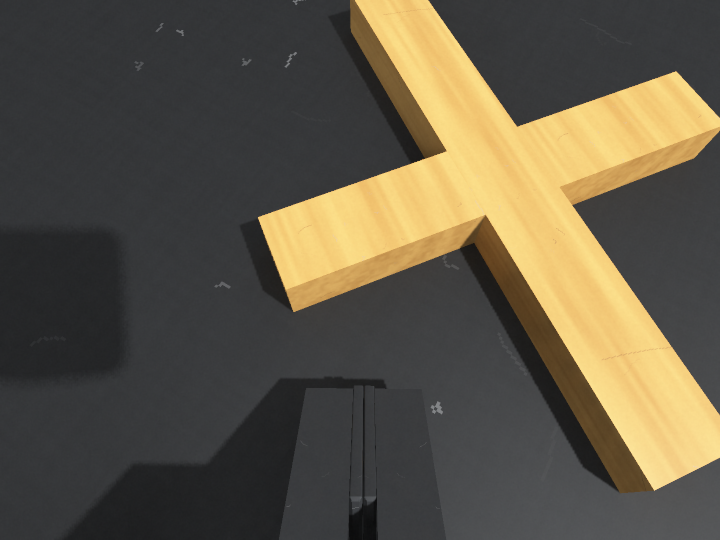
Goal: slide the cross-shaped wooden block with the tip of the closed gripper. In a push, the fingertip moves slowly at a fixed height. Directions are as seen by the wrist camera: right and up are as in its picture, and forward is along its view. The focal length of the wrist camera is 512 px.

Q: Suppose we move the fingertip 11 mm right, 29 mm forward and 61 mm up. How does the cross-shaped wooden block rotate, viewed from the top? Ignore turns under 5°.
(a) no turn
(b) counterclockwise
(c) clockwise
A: c

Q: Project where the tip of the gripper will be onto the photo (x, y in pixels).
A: [405, 151]

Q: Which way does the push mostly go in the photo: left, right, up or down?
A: up

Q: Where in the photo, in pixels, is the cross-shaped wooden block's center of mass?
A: [495, 185]

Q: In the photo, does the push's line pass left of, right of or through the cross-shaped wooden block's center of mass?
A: Left of it

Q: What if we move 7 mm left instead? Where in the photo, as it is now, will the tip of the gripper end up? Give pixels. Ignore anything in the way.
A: [328, 412]
